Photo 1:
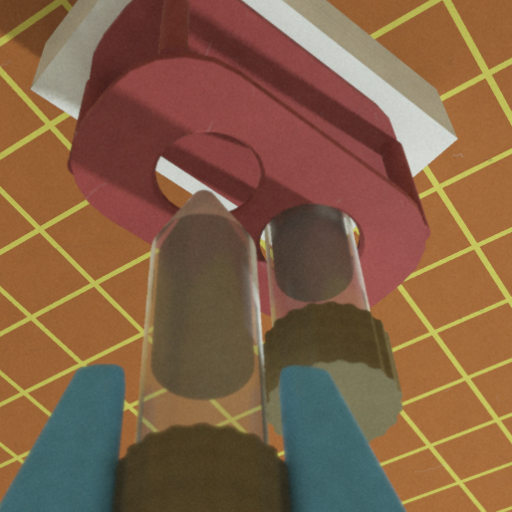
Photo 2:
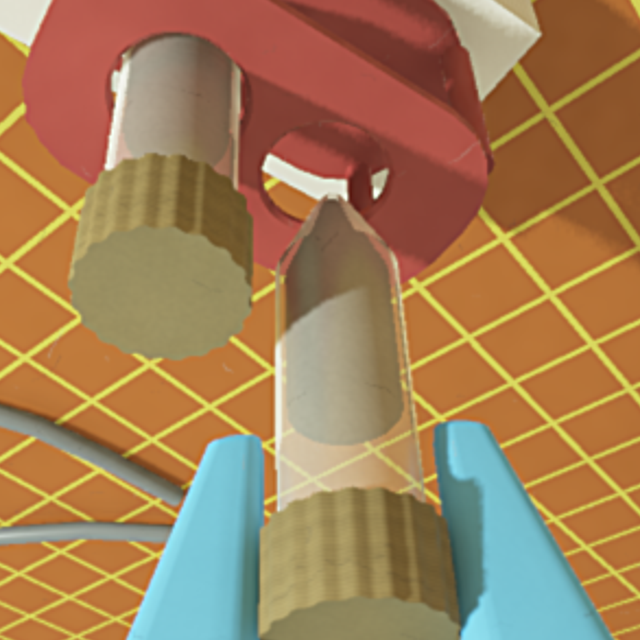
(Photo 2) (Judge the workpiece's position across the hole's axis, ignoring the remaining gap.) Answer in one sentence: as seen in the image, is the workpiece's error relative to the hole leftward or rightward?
Its error is rightward.

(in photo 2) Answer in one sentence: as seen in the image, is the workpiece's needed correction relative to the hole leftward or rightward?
Its needed correction is leftward.

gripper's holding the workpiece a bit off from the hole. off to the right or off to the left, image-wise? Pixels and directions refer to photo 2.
to the right
